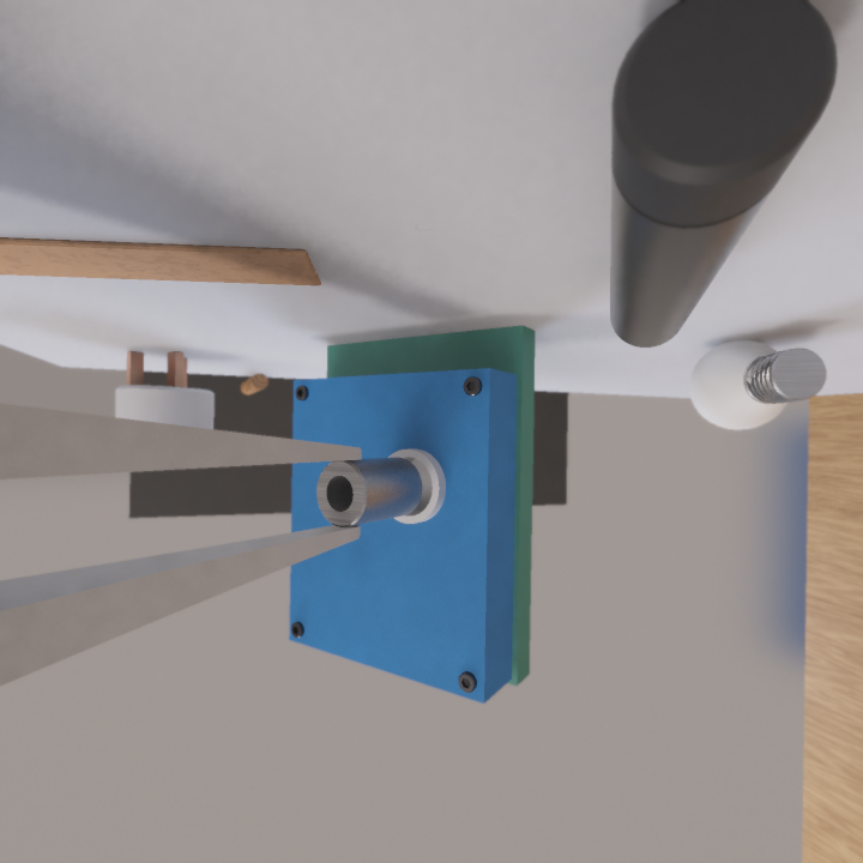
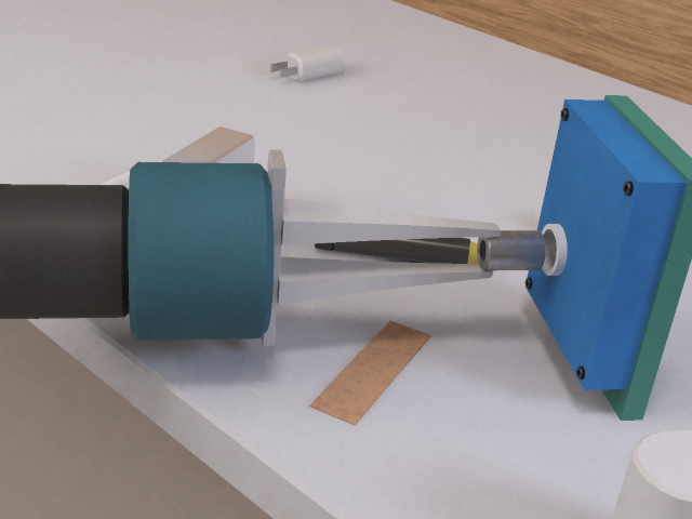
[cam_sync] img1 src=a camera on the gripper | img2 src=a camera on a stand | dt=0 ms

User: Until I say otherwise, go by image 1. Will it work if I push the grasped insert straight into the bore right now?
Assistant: Yes. It's lined up and straight, so push it straight in.
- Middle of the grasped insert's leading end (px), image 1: (397, 486)
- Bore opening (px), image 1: (407, 486)
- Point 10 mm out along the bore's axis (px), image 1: (389, 488)
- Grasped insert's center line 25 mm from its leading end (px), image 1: (345, 492)
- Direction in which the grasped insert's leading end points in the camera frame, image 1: [0.55, 0.01, 0.83]
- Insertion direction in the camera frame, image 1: [0.55, 0.01, 0.83]
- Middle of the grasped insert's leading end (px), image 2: (538, 250)
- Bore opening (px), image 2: (548, 249)
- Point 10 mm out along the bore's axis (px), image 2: (528, 249)
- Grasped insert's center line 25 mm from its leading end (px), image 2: (487, 250)
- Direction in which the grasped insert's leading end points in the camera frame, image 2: [0.98, 0.00, 0.18]
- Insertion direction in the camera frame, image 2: [0.98, 0.00, 0.18]
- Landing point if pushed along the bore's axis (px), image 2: (548, 250)
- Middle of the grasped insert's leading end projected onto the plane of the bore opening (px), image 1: (407, 485)
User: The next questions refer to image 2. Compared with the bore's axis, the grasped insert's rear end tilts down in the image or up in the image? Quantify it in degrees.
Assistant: 0 deg
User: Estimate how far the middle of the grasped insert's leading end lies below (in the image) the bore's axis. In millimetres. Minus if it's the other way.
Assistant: 0.3
